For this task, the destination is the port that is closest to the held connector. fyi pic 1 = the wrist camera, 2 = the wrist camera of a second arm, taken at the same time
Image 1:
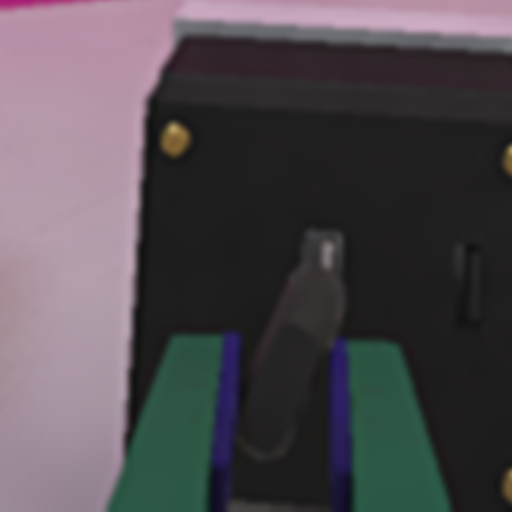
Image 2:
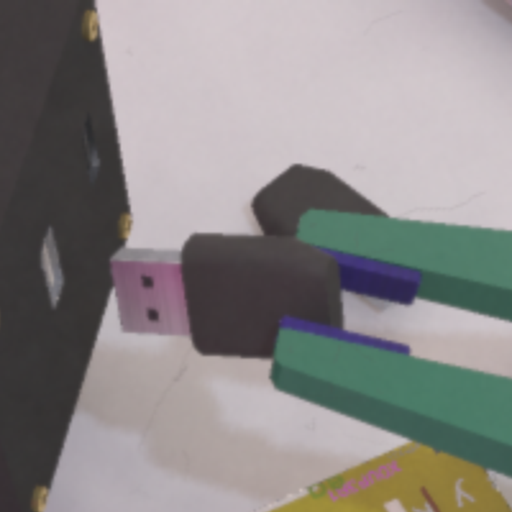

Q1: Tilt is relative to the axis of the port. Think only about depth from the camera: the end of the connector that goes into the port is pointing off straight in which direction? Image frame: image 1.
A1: Away from the camera

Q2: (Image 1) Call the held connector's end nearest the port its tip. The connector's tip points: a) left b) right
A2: b

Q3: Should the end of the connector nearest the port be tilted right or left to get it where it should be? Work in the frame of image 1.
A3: left

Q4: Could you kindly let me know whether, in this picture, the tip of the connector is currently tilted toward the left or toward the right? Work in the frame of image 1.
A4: The tip is tilted toward the right.

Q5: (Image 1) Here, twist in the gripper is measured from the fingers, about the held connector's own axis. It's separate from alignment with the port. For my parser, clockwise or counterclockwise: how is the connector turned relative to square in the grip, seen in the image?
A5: clockwise

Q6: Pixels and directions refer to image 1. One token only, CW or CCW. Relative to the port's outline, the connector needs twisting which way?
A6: CCW

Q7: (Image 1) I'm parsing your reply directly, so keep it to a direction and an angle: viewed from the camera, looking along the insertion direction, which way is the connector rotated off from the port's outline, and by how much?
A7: clockwise 25.5°

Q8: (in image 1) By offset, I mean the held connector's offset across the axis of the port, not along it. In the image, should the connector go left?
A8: No

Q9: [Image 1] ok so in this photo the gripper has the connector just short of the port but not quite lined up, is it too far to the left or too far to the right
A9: too far to the left
